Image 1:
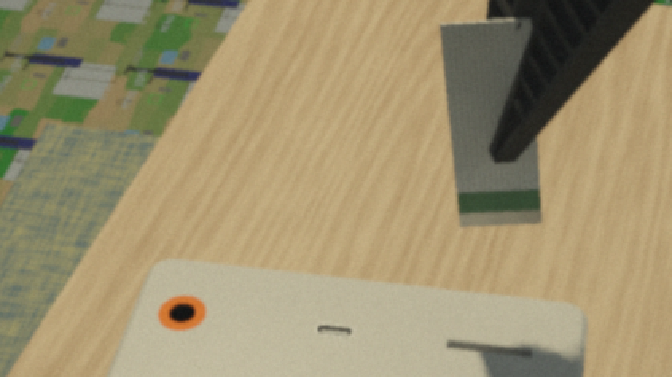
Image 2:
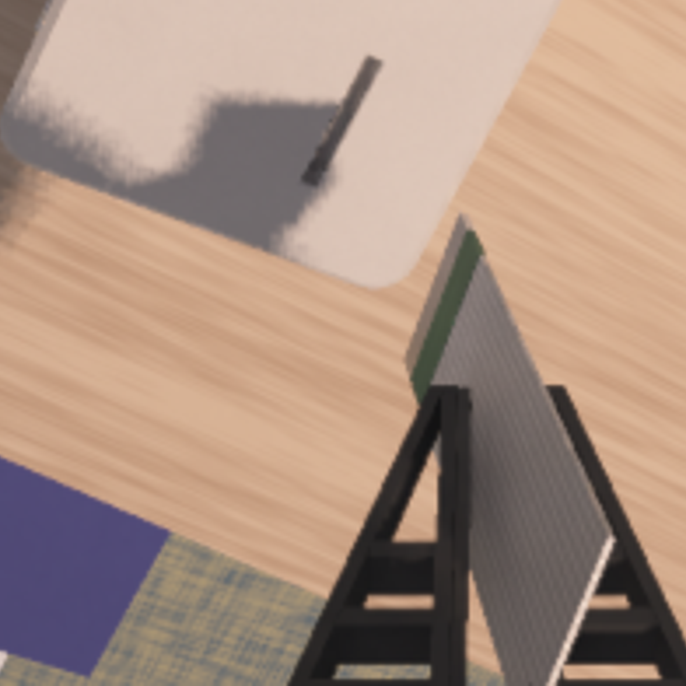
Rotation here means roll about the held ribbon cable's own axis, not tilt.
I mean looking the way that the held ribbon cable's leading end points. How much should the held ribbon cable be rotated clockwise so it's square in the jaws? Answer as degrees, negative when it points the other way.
-21
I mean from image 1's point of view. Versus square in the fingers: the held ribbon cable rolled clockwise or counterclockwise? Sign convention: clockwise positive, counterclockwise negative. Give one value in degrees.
21
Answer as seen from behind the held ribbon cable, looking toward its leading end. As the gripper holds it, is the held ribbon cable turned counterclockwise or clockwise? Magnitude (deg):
Clockwise, 21°
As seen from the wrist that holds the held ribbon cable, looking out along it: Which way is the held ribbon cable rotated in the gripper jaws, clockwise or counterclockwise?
Clockwise
